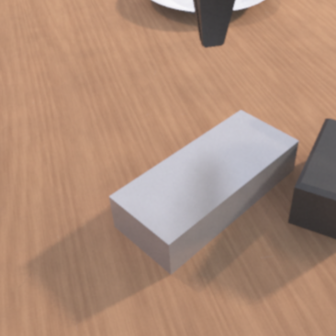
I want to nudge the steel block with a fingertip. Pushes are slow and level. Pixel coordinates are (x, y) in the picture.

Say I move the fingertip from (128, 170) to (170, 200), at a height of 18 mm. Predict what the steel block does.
It slides, and turns counterclockwise by about 25° (seen from above).
